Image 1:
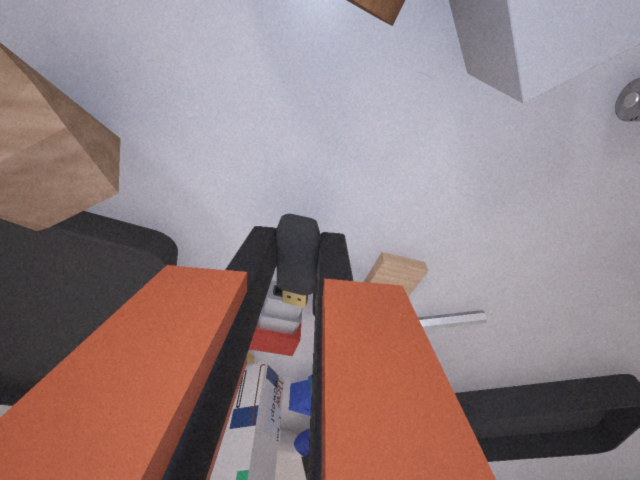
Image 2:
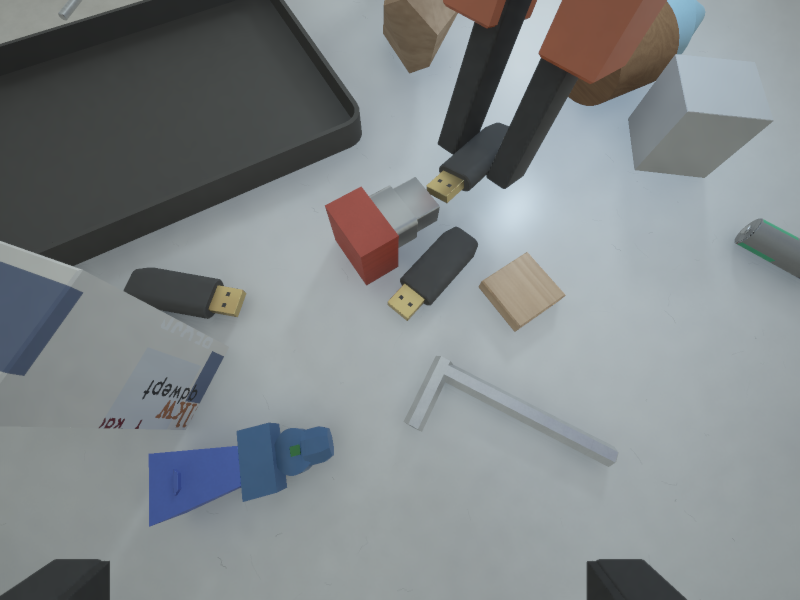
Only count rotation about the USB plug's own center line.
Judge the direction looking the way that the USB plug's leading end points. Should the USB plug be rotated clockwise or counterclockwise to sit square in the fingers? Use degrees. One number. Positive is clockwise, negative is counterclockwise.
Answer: -12

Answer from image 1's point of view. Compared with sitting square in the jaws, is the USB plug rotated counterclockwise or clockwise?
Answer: clockwise

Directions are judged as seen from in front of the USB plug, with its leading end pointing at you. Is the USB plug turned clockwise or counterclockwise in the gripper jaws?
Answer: counterclockwise
